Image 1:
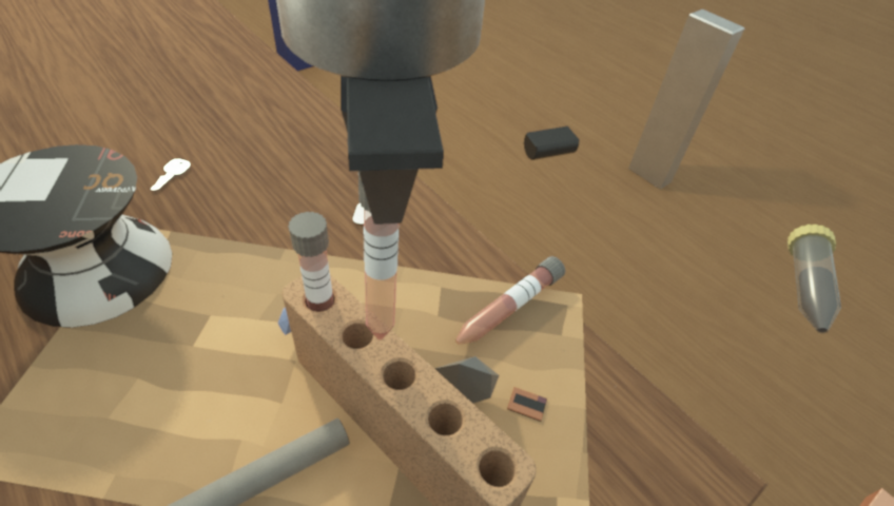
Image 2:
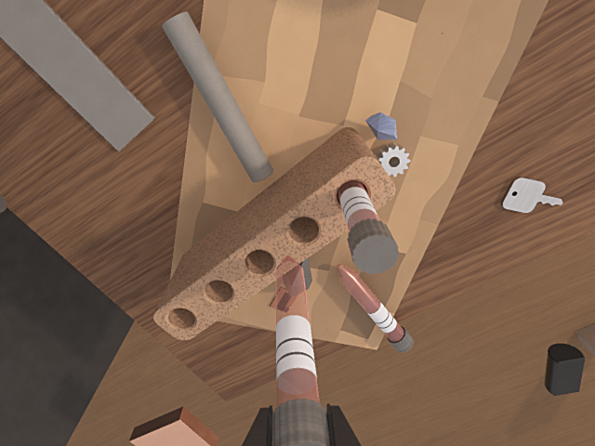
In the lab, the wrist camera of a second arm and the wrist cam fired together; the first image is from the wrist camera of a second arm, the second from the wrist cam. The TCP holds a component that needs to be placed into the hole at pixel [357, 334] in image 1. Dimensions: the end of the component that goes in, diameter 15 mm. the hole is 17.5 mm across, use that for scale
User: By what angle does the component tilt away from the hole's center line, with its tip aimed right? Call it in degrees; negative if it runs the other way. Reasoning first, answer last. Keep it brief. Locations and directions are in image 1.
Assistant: Tip at (380, 337)
50 mm back along its center line: (380, 273)
If it were straight, that would be at (377, 277)
The difference has a component of 3.3 px right
At about 2.13 px/mm, that's 3.3 / 2.13 = 1.5 mm
Its back end leans asin(1.5 / 50) = 2° that way, so its tip points left
Final answer: -2

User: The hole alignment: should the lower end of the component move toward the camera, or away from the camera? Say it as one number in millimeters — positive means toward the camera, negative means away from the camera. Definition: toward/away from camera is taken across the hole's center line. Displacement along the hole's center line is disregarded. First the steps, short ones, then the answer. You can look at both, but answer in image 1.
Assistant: Image 1: tip at (380, 337), hole at (357, 334)
Image 2: tip at (288, 258), hole at (303, 231)
Let g be the gap along the axis, d the offset away from image 1's camera, and s the offset to the right in image 1
s ≈ 12.1 mm
In image 1 it looks -3.0 mm out along the axis: 0.57 g + 0.82 d - 0.03 s = -3.0
In image 2 it looks -9.8 mm across the axis (right is positive): 1.0 d - 0.03 s = -9.8
Solving: g = 8.9 mm, d = -9.4 mm
Final answer: -9.4

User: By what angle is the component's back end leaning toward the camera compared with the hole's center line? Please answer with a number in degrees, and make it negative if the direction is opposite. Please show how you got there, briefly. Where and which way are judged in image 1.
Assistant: If it were straight, the component would be seen about 34° from end-on
It's seen about 36° from end-on
Its back end leans 36 - 34 = 2° away from the camera, so its tip points toward the camera
Final answer: -2
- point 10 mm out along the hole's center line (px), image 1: (356, 323)
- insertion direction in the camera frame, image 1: [-0.07, 0.68, 0.73]
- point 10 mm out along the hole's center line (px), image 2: (304, 239)
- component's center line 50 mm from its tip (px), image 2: (292, 321)
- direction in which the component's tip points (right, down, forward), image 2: [-0.06, -0.48, 0.87]
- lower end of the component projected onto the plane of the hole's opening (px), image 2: (288, 249)
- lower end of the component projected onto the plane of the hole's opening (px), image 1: (380, 346)
